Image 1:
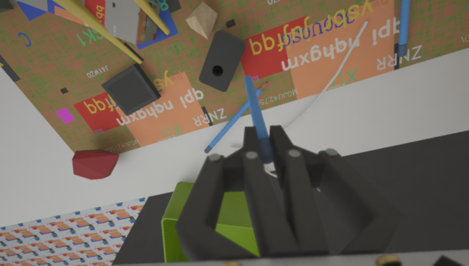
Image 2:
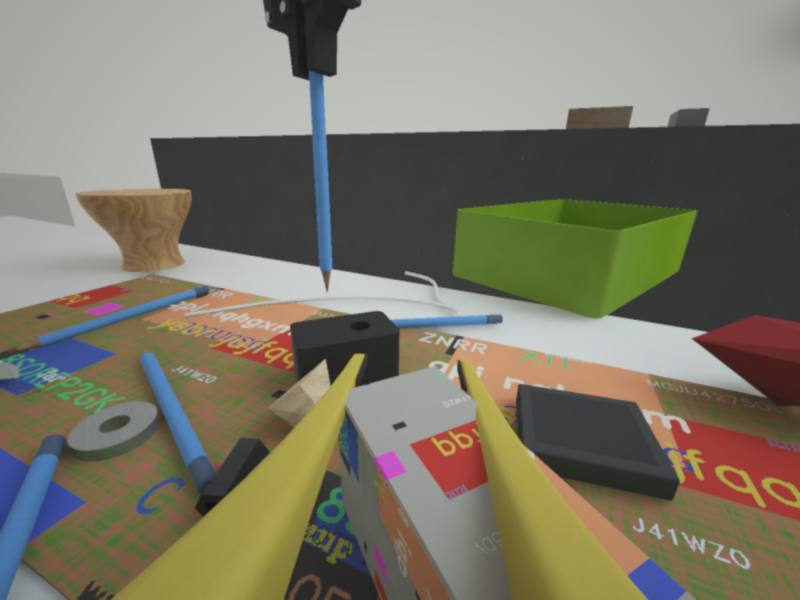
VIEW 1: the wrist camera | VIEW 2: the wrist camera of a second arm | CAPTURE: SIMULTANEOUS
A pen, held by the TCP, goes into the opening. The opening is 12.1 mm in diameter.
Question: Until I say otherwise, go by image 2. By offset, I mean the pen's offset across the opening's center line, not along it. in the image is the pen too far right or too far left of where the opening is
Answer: too far left
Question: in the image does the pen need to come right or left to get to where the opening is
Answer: right
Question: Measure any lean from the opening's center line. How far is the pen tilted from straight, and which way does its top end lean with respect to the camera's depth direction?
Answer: 5.3 degrees, top end away from the camera
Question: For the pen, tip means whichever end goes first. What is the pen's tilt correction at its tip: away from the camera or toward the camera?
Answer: The tip needs 5.3° away from the camera.
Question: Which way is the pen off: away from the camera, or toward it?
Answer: away
